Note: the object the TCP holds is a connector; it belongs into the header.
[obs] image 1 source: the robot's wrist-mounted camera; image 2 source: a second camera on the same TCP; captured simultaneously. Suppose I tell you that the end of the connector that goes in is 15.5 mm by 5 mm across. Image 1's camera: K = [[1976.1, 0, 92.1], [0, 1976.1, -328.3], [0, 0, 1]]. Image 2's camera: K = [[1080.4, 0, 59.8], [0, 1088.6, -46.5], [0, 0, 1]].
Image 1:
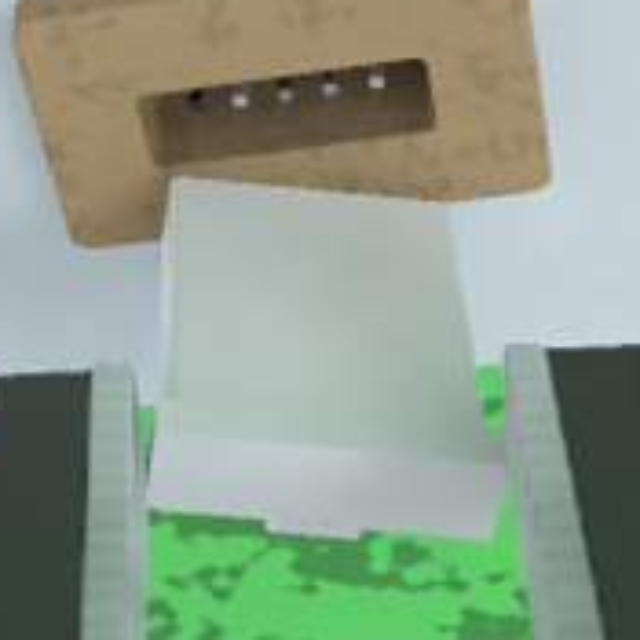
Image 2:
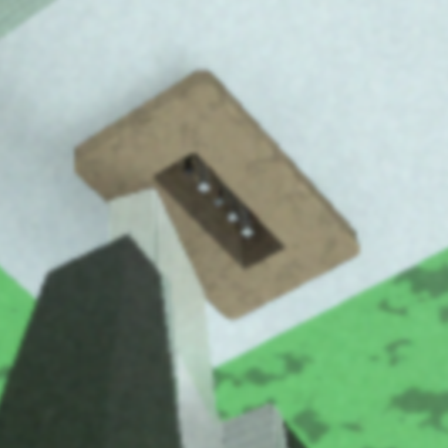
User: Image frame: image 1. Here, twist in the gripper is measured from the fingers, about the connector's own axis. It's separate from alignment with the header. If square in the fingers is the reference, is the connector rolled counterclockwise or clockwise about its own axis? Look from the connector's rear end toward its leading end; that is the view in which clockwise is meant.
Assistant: Clockwise
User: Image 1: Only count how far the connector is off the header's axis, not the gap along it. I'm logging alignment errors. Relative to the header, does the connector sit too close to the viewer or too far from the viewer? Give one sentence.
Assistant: It sits too far from the viewer.
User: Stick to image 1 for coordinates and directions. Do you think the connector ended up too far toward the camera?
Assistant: No
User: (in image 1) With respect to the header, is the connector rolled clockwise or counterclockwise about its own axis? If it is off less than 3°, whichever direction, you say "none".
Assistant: Clockwise
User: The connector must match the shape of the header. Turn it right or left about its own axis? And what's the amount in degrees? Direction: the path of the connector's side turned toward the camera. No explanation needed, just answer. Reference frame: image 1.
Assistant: Left, 17°
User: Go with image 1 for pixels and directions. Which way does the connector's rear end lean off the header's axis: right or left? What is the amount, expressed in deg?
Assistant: 0°
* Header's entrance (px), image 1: (286,113)
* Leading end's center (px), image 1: (304,219)
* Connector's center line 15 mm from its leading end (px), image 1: (322,441)
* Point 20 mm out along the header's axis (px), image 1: (308,415)
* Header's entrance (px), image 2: (219,213)
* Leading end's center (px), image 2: (157,247)
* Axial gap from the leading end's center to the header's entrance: 0.2 mm
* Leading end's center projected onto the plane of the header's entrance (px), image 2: (157,246)
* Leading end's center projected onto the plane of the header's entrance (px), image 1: (304,217)
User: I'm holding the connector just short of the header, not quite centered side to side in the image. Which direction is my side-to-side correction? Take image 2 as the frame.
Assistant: Rightward.
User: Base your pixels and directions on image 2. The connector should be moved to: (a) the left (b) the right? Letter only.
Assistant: b
